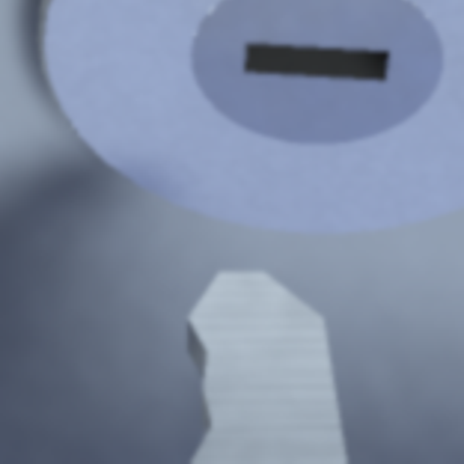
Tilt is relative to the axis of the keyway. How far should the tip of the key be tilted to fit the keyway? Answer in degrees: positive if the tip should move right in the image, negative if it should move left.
+6°

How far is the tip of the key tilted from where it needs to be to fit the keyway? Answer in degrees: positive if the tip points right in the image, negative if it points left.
-6°

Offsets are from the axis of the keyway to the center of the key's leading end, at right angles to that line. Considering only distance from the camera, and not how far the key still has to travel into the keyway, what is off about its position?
It is too far from the camera

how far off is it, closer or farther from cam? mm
farther, 4.2 mm

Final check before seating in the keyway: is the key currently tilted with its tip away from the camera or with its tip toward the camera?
It is tilted with its tip 9° away from the camera.

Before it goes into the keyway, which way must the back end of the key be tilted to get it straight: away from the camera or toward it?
The back end must be tilted 9° away from the camera.

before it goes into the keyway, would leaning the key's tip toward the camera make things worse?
no

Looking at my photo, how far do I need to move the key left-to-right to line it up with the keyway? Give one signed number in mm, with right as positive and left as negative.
+3.9 mm

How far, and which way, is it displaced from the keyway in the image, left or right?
3.9 mm left
